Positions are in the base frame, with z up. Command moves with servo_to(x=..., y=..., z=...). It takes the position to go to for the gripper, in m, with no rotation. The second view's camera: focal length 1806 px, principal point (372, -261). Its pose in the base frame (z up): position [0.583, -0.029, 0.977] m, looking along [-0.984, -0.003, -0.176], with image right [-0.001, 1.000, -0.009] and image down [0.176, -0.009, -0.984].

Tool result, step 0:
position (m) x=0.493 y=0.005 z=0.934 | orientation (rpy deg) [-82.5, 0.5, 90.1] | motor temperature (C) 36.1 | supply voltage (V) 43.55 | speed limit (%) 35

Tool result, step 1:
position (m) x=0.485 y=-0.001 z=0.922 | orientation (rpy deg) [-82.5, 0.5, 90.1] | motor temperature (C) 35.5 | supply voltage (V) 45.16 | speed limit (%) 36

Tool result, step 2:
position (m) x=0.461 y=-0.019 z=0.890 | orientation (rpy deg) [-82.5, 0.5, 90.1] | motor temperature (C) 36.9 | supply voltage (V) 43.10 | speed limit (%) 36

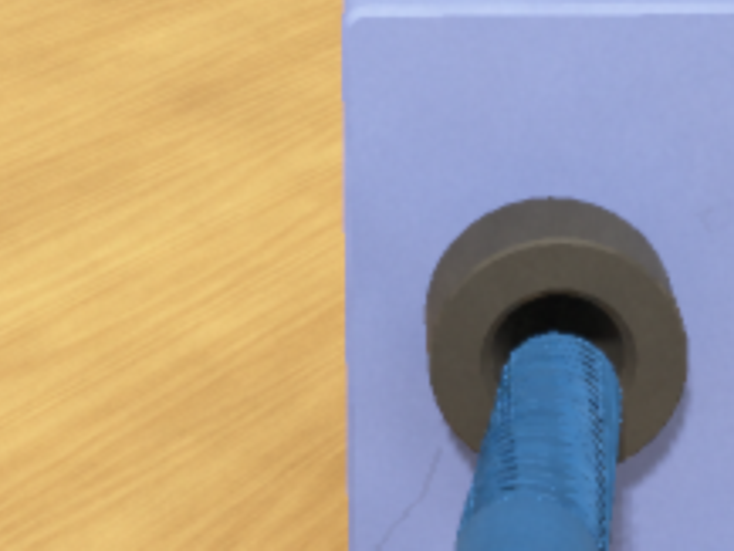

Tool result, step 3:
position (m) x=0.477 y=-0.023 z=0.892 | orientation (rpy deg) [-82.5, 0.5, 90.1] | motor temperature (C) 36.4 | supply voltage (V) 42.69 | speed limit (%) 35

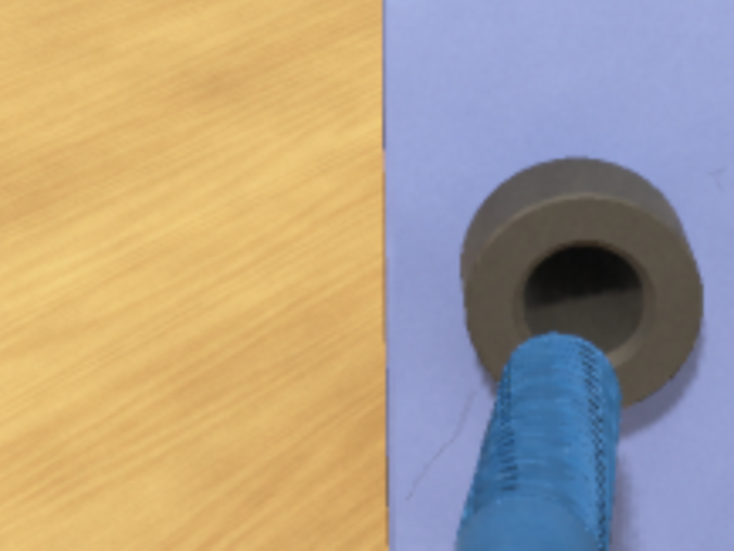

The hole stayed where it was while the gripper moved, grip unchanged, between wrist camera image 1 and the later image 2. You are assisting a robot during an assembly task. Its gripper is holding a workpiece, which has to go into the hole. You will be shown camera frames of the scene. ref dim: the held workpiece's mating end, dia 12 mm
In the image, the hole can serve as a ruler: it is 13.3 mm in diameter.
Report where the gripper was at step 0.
x=0.493 y=0.005 z=0.934
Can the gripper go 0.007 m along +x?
servo_to(x=0.484, y=-0.023, z=0.892)
